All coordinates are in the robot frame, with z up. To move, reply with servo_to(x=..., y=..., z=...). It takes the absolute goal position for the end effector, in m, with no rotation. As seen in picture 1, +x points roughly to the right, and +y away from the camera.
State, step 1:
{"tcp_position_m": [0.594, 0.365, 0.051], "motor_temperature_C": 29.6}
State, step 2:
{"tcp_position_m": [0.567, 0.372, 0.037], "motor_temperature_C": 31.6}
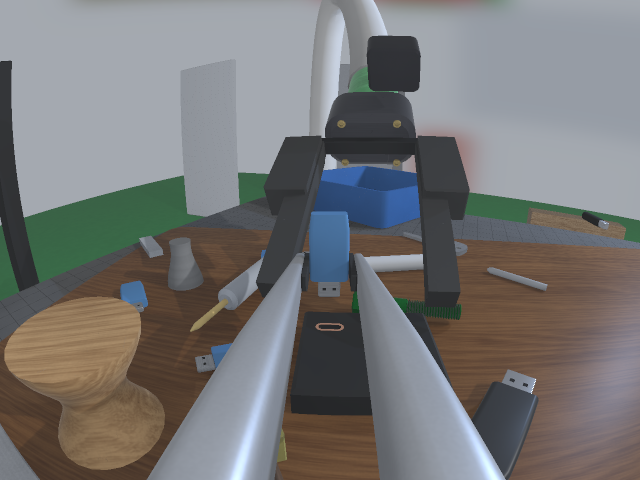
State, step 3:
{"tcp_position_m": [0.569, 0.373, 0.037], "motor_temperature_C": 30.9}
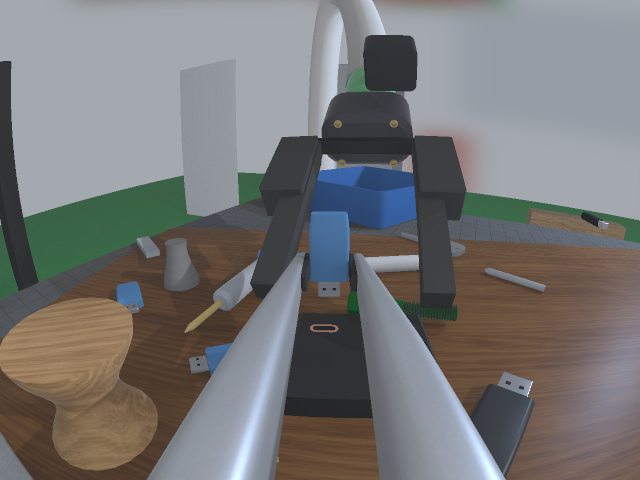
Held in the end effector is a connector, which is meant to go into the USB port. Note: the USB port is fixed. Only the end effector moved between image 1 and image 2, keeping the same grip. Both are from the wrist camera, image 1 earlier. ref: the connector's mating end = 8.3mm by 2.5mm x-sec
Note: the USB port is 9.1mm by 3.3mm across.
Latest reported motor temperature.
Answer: 30.9 C

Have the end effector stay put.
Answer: servo_to(x=0.569, y=0.373, z=0.037)
